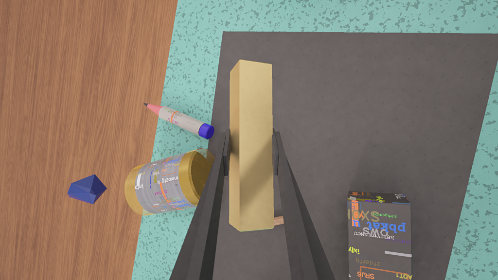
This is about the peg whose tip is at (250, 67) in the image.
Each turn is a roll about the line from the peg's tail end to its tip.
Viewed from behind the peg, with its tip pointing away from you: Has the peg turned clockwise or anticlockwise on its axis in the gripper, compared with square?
clockwise
